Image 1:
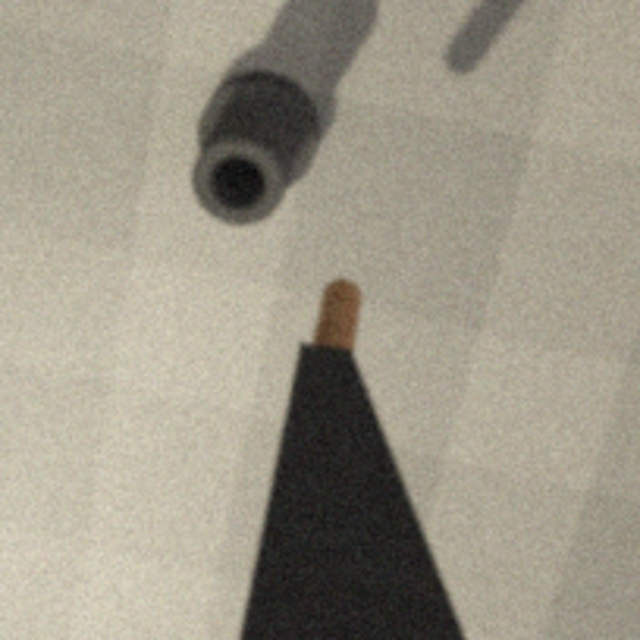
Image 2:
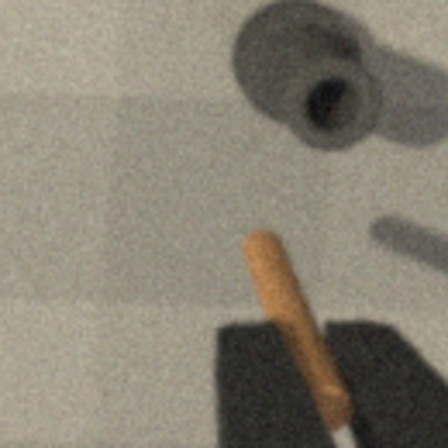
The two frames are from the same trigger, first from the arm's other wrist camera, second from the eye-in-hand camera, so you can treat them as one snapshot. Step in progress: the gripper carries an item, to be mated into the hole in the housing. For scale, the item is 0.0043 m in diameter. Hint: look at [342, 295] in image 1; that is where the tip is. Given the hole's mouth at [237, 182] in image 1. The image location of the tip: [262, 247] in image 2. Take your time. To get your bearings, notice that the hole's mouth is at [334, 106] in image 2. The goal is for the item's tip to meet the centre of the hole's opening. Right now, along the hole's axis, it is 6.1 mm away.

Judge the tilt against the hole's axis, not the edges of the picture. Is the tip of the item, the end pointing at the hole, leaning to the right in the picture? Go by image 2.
Yes
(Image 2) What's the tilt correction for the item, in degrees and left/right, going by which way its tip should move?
3° left
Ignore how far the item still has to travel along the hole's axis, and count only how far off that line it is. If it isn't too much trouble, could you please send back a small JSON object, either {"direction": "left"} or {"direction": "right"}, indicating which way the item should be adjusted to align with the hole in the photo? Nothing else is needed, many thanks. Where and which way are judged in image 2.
{"direction": "right"}
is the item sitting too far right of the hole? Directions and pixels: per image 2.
no
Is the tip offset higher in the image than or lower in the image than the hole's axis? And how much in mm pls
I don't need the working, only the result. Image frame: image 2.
13.6 mm lower
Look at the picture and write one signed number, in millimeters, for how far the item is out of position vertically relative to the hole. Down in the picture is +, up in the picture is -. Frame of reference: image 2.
+13.6 mm
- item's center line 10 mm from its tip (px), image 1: [334, 341]
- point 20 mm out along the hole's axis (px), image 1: [208, 252]
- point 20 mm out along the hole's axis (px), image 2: [388, 169]
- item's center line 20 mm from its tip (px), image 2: [295, 330]
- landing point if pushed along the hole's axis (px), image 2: [251, 225]
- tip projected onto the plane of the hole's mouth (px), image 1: [346, 273]
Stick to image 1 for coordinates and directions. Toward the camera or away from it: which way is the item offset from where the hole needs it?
Away
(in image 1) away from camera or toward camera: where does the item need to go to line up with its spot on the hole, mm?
toward camera, 6.7 mm
